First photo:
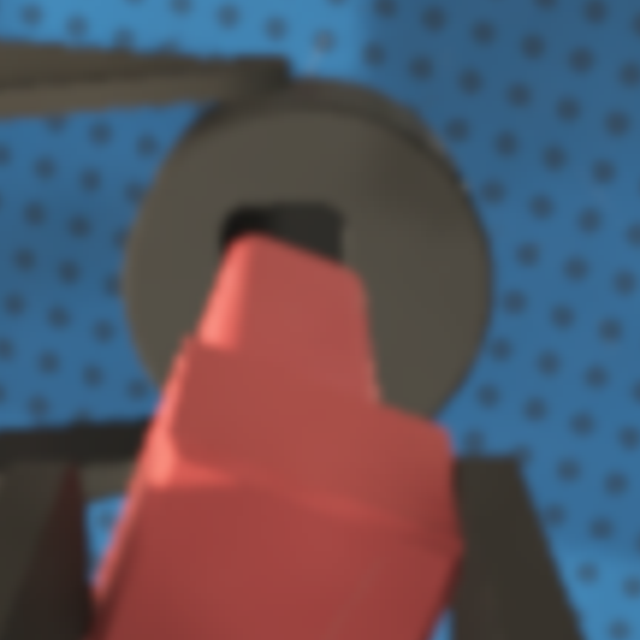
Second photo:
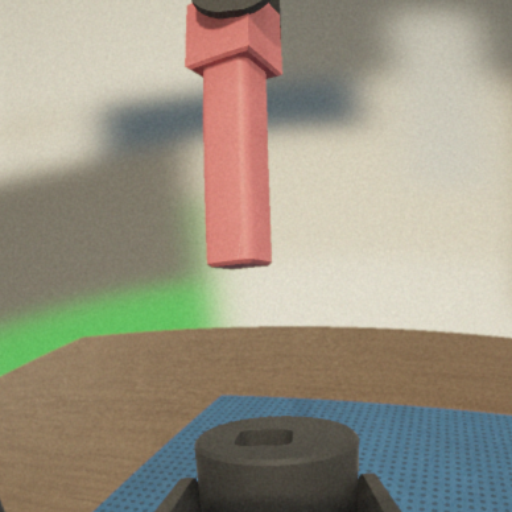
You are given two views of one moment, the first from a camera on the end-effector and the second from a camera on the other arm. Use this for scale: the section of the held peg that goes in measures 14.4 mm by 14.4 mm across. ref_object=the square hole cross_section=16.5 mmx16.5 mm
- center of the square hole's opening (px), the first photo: (285, 265)
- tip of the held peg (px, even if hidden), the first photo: (281, 315)
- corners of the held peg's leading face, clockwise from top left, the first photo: (246, 240), (358, 281), (315, 389), (205, 348)
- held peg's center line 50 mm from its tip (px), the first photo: (273, 455)
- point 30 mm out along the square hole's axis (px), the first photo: (282, 318)
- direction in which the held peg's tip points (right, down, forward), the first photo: [0.04, -0.25, 0.97]
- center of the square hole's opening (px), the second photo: (264, 437)
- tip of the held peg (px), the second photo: (240, 266)
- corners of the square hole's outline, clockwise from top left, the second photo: (240, 430), (294, 429), (292, 445), (231, 446)
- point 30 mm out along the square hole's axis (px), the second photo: (259, 332)
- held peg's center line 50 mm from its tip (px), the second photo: (235, 104)
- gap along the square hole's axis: 48.7 mm
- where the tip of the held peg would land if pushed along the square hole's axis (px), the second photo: (248, 437)
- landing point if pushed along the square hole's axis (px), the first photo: (285, 229)
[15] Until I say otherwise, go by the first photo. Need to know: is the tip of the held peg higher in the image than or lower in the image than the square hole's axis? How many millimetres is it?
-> higher, 4.7 mm
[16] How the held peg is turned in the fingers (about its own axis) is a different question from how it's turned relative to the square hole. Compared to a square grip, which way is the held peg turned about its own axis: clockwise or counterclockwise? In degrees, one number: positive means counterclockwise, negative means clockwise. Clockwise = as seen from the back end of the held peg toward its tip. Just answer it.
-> -22
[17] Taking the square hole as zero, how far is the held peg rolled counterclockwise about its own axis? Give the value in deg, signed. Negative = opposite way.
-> -22
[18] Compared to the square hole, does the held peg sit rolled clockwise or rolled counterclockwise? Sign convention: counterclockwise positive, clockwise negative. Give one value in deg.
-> -22
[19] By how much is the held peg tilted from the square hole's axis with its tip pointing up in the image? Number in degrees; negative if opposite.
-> 0
